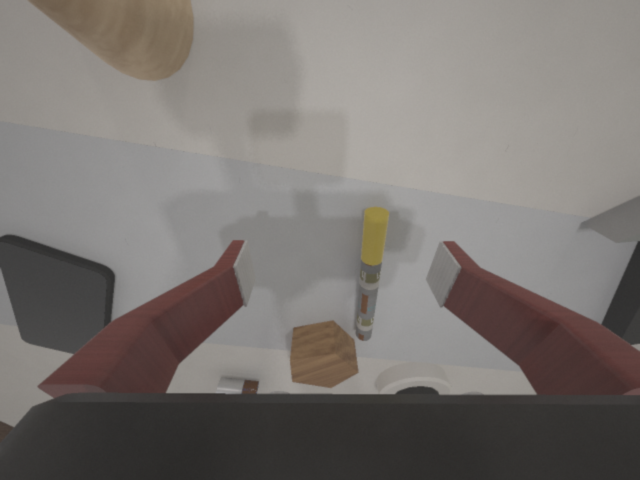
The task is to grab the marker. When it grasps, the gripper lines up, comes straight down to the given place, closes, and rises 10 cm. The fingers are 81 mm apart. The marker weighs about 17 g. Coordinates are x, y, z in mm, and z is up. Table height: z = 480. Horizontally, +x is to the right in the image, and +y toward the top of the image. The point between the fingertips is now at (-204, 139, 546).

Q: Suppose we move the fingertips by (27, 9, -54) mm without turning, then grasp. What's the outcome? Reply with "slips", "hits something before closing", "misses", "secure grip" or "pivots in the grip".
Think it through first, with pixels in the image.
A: Open fingertips: (315, 191) and (446, 192)
Their height above the table: 11 mm
Way in: clear.
Between the pads: nothing. They close 4 mm to the side of it.
Answer: misses

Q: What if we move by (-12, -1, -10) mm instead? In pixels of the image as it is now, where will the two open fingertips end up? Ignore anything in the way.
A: (233, 249) and (399, 250)
